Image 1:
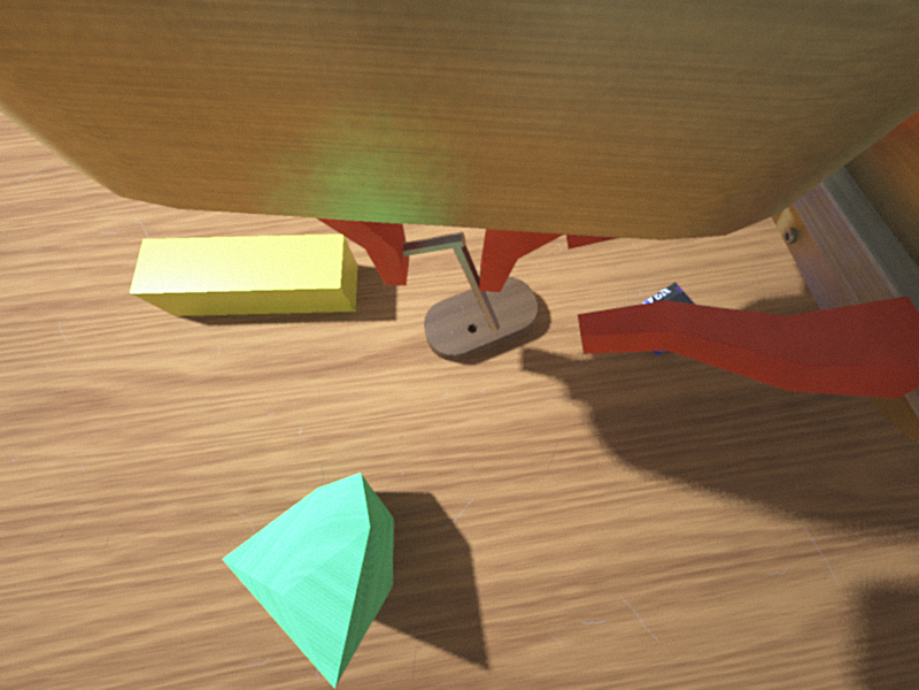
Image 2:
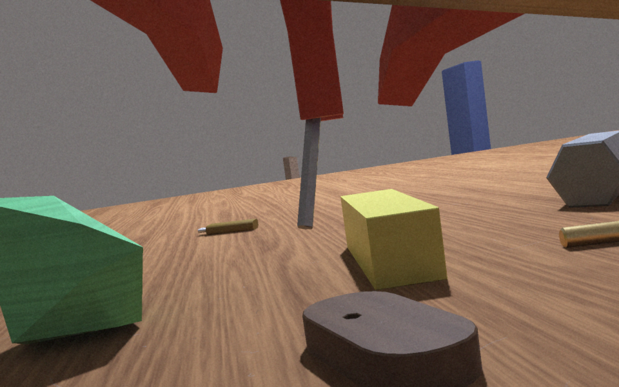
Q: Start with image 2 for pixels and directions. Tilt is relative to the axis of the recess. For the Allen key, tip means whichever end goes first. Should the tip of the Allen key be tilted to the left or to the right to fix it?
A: The tip should be tilted to the right.

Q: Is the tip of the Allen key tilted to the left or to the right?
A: The tip is tilted to the left.

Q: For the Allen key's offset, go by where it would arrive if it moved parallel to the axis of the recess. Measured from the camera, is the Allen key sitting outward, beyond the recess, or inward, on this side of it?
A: Inward

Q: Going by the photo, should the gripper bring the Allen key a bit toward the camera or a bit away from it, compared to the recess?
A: A bit away from the camera, 7.0 mm.

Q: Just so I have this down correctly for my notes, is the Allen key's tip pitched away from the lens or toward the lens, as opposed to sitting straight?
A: Toward

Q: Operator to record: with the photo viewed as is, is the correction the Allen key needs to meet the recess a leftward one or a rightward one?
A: Rightward

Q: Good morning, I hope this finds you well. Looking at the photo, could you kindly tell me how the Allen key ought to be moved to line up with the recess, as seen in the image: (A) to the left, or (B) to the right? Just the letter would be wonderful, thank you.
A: B
